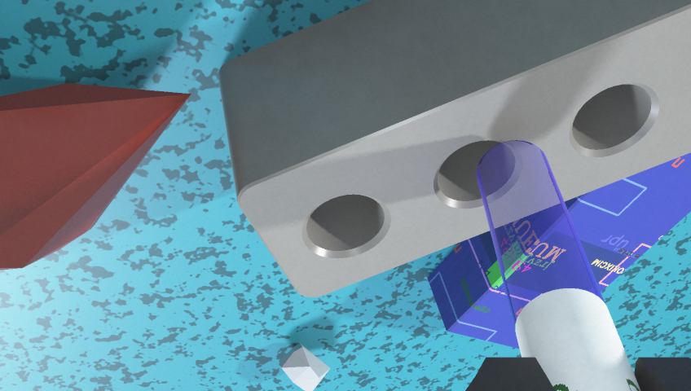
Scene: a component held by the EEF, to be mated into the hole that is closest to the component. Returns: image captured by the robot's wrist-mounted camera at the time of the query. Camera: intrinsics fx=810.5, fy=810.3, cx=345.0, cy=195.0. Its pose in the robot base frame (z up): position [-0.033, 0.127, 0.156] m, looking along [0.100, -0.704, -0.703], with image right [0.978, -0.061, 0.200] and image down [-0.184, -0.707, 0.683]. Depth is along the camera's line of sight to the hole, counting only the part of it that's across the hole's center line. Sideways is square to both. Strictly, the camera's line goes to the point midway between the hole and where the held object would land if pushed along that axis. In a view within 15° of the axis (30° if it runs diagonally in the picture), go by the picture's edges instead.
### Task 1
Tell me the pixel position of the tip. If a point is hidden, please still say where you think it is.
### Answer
(511, 168)

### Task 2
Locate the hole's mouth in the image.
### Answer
(478, 175)

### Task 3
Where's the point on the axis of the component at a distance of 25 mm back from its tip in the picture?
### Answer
(536, 245)

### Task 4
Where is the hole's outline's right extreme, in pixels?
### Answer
(515, 157)

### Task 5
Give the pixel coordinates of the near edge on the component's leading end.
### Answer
(500, 143)

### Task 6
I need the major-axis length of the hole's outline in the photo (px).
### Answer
82 px

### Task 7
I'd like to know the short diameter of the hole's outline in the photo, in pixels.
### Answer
55 px

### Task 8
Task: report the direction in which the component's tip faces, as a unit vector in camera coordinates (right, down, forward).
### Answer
[0.00, -0.55, 0.83]

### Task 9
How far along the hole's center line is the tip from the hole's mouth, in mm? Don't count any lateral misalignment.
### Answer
5.2 mm

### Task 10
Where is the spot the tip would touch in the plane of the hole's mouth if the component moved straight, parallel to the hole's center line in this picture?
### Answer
(502, 151)

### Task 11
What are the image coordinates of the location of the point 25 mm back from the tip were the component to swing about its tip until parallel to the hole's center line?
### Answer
(561, 263)

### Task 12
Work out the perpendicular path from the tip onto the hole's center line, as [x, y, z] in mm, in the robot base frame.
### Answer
[-4.8, -5.4, 0.0]

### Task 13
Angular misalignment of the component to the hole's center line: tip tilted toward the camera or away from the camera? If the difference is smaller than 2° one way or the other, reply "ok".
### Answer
away

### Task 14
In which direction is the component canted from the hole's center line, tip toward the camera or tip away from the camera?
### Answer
away

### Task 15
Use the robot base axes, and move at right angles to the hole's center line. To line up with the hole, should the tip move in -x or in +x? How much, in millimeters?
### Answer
-x, 4.8 mm

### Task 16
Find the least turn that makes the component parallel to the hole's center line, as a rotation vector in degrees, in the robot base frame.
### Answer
[11, 11, 0]

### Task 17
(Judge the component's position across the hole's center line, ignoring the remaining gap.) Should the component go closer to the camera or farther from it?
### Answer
Farther

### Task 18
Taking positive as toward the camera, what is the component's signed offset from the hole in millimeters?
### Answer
+3.2 mm

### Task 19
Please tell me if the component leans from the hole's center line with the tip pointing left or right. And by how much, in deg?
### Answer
right, 6°

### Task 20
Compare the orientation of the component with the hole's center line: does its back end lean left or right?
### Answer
left
